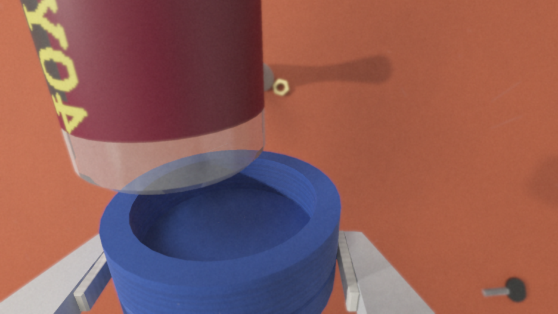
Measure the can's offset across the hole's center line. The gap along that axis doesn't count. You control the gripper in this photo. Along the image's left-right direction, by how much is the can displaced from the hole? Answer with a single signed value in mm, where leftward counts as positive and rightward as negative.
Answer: +10.0 mm

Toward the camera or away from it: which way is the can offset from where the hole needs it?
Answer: Toward
